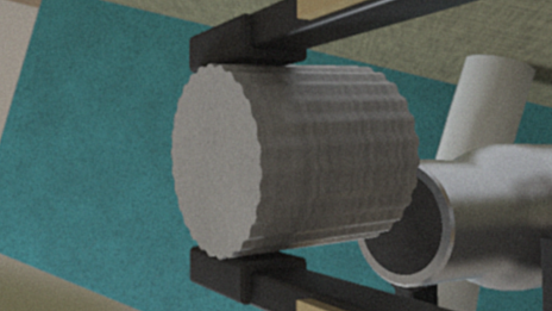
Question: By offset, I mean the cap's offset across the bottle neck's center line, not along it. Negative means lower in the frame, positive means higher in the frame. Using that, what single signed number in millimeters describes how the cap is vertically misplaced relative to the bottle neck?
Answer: +13 mm
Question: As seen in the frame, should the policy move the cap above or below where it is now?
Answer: Below
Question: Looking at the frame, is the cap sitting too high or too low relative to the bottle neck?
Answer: Too high
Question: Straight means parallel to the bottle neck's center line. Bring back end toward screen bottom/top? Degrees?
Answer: Toward screen top, 3°
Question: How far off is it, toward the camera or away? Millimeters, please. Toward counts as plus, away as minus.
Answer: -2 mm
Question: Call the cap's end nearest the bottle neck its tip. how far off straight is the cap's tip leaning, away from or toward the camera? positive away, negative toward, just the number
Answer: -3°
